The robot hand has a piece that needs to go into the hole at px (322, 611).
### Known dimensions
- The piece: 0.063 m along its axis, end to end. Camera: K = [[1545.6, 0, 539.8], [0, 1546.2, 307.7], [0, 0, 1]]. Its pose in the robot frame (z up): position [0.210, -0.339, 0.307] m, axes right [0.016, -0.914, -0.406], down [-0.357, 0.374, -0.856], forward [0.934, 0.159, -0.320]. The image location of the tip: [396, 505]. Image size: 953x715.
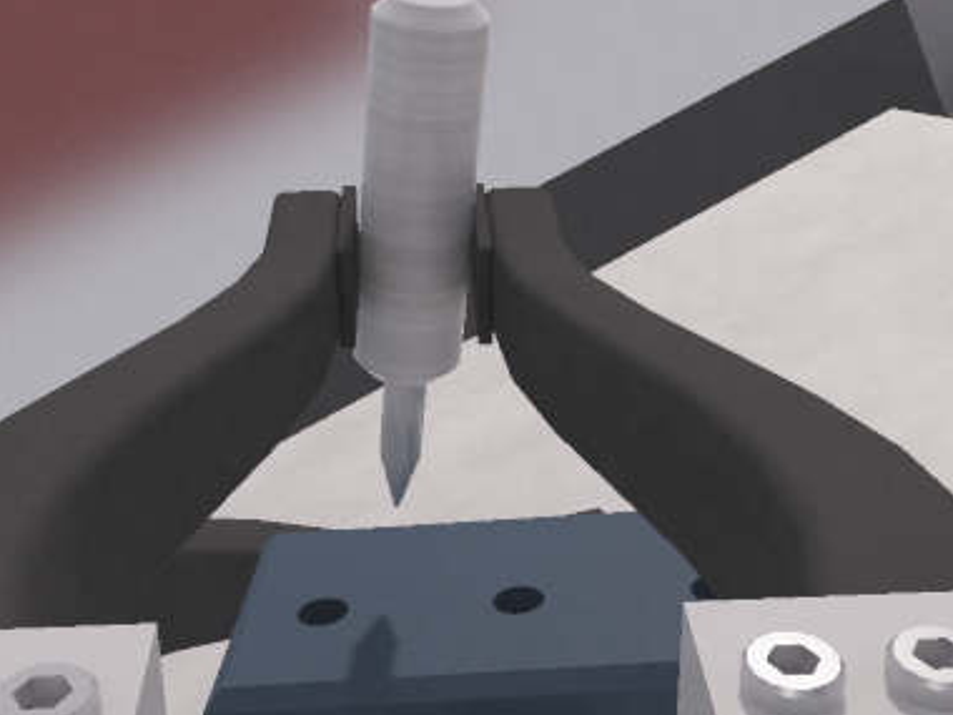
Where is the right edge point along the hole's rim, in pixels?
[348, 607]

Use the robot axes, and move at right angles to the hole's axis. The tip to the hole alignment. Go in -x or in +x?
-x

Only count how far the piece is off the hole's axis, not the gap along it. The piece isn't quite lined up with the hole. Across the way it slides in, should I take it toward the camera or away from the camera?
toward

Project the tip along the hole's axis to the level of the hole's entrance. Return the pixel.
[406, 578]

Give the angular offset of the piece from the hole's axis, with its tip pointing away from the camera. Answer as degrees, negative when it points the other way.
8

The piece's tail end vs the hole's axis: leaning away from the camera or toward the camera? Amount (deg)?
toward, 8°

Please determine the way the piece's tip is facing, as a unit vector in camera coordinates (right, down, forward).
[-0.10, 0.89, 0.45]

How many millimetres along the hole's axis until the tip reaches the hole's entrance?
10 mm

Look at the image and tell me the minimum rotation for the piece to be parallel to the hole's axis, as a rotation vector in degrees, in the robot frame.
[-10, 5, 2]

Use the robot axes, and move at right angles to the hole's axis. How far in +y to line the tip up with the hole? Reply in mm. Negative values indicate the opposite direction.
9

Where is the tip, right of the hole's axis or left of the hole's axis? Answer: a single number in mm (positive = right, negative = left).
10

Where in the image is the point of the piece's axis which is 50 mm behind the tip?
[424, 112]

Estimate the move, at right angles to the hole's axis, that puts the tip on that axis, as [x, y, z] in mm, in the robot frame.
[-6.5, 8.8, 3.1]

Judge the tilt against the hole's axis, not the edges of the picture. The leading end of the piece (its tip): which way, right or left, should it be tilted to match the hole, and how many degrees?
Right, 9°

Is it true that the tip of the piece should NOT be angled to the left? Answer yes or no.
yes

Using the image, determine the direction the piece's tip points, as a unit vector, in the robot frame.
[0.10, 0.49, -0.86]
